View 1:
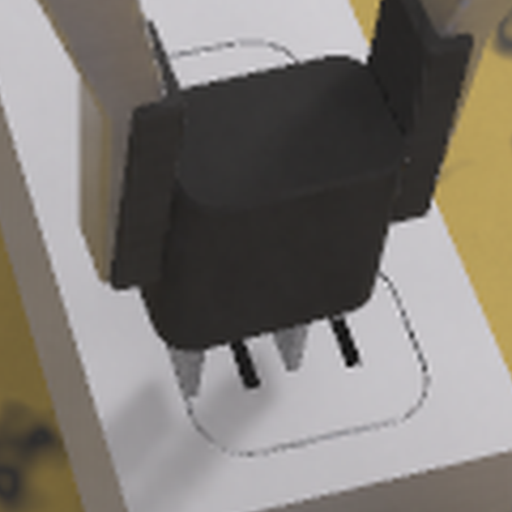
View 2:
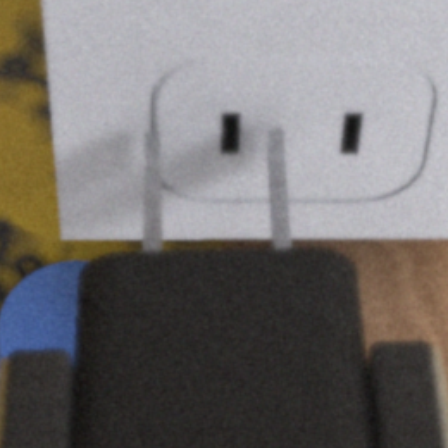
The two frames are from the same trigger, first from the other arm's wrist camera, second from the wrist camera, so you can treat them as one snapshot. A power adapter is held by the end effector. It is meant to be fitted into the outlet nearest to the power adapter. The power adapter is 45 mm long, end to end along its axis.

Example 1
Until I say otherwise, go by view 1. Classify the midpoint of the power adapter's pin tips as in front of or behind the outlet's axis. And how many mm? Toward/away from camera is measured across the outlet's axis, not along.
4 mm in front

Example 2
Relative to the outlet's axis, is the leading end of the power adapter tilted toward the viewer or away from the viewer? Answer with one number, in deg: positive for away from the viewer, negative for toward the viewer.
0

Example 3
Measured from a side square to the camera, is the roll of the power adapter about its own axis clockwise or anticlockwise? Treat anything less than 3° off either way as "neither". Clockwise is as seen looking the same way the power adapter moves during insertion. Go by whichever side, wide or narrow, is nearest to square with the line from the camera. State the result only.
anticlockwise

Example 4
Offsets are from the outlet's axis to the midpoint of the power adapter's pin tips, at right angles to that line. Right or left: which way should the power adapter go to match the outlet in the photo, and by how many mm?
Right, 7 mm

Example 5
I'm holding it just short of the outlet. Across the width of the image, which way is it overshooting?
To the left.

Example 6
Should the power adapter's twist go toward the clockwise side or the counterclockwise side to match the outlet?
clockwise

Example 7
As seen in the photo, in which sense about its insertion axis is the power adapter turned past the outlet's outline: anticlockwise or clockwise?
anticlockwise
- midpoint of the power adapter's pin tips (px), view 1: (233,362)
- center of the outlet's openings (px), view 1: (295,352)
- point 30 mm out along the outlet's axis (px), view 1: (328,203)
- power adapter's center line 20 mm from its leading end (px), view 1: (252,265)
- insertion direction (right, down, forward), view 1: [-0.11, 0.73, 0.67]
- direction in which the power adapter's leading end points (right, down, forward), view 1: [-0.11, 0.73, 0.67]
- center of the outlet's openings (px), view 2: (291,133)
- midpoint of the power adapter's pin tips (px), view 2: (214,147)
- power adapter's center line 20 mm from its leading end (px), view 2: (218,311)
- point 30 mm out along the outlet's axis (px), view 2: (309,388)
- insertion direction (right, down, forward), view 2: [-0.01, -0.69, 0.72]
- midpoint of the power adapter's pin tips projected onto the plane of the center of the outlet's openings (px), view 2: (214,136)
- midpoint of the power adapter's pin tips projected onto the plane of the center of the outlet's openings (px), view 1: (232,369)

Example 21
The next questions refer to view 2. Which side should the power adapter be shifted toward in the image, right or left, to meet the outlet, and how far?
Right, 8 mm

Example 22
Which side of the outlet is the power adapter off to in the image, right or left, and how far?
Left, 8 mm
